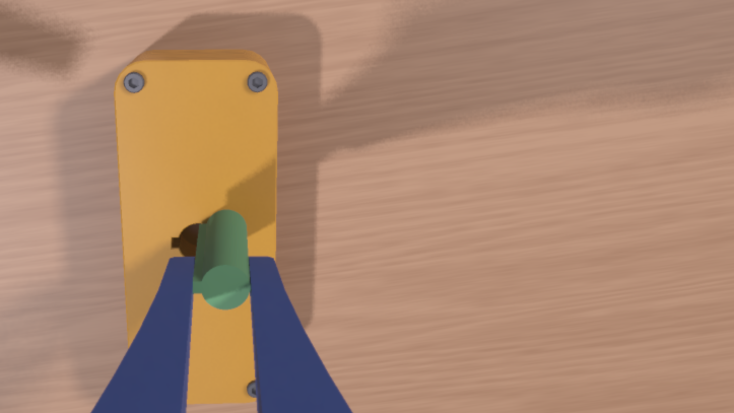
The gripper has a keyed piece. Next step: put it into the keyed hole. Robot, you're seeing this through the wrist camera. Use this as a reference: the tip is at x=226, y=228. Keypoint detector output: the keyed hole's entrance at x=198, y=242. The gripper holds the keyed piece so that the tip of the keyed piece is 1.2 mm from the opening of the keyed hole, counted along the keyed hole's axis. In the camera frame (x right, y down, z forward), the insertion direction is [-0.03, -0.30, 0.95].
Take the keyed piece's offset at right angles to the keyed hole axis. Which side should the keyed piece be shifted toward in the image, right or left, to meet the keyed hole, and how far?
Left, 7.5 mm
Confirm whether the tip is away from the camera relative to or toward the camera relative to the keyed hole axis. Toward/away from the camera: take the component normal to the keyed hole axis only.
toward
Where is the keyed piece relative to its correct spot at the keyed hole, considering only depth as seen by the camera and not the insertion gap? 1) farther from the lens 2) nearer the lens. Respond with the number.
2
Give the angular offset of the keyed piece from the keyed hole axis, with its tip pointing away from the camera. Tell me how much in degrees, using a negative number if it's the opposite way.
-1.3
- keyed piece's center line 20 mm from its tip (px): x=225, y=257
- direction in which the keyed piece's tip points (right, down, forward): [-0.02, -0.32, 0.95]
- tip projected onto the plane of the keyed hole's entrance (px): x=226, y=227
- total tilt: 1.4 deg
